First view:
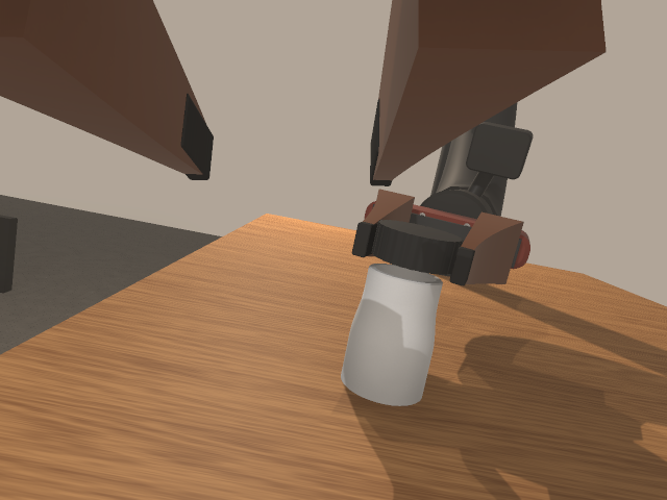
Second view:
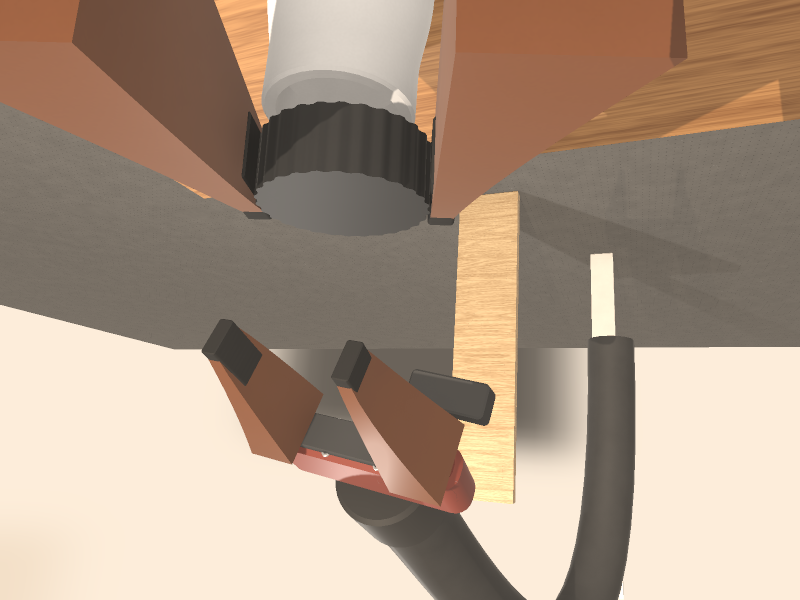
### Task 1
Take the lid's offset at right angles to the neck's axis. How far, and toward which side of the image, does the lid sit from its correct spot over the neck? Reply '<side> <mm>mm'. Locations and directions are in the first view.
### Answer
right 2mm

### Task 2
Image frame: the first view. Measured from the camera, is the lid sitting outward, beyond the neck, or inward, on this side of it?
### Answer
Inward

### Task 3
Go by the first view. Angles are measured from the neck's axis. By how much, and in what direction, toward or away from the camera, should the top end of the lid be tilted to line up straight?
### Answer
3° away from the camera
